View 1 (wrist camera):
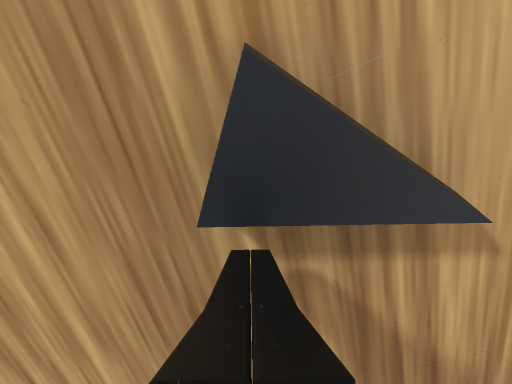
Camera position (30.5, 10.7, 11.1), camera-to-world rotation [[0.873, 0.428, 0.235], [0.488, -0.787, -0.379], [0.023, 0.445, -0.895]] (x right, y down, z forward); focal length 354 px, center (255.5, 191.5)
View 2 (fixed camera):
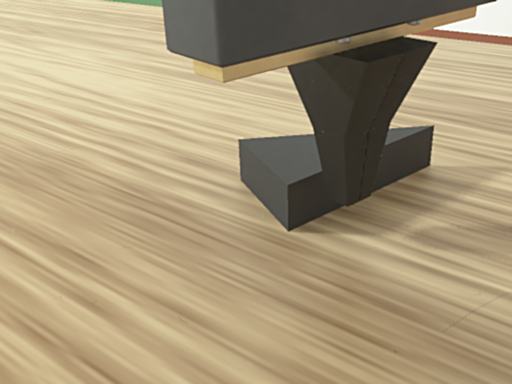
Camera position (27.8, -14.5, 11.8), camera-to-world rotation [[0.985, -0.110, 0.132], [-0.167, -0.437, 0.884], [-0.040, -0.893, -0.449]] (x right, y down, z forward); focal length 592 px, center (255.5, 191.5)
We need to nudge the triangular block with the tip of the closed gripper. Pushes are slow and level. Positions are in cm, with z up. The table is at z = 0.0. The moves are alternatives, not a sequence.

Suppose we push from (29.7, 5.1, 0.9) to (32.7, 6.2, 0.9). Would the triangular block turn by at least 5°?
Yes

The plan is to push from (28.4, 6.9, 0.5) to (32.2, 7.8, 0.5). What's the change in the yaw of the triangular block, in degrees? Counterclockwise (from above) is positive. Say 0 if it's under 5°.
0

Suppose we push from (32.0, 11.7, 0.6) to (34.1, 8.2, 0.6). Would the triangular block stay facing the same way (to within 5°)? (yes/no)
no

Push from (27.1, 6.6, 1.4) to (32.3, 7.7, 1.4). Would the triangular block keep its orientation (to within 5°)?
Yes.

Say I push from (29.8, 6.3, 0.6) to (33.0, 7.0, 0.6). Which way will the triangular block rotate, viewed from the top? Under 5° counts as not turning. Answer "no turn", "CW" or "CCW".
CCW

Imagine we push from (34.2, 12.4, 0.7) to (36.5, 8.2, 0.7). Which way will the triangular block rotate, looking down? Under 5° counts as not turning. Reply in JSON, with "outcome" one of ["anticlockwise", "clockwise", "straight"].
{"outcome": "clockwise"}

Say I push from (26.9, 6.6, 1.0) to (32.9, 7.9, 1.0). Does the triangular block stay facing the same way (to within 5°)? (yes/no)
yes

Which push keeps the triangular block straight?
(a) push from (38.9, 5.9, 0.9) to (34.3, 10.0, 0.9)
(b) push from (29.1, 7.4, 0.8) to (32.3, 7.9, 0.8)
(b)

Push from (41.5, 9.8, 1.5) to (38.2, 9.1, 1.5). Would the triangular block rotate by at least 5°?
No.

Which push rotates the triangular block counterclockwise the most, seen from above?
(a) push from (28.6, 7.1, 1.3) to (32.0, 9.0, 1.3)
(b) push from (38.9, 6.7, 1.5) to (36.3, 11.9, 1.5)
(b)
